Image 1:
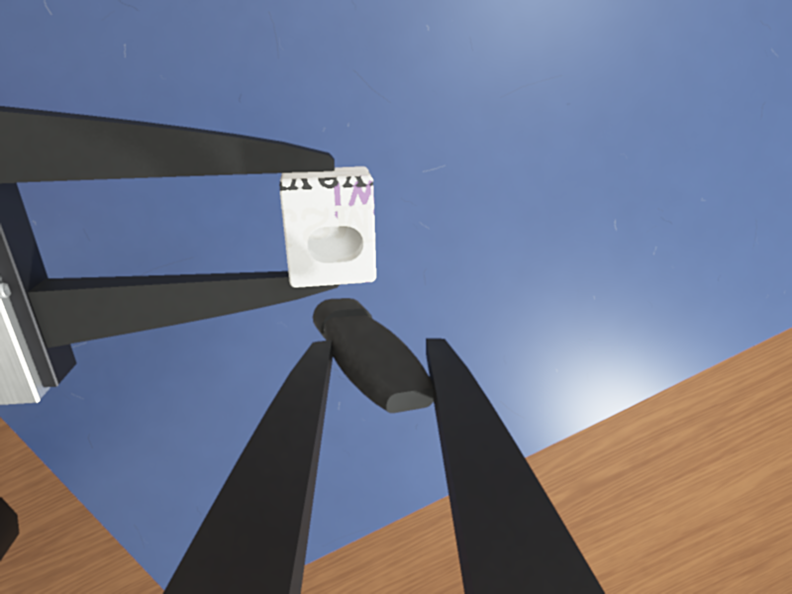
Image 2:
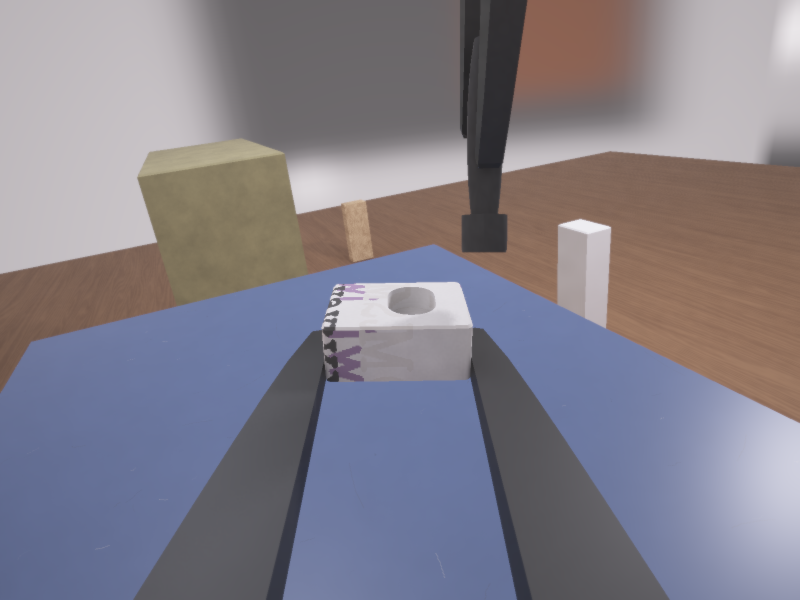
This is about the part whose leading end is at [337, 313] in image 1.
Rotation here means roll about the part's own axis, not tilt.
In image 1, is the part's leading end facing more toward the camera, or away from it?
Away
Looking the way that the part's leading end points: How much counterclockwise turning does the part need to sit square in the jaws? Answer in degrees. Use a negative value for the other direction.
10
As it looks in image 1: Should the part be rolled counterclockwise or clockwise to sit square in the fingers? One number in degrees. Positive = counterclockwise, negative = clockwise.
10
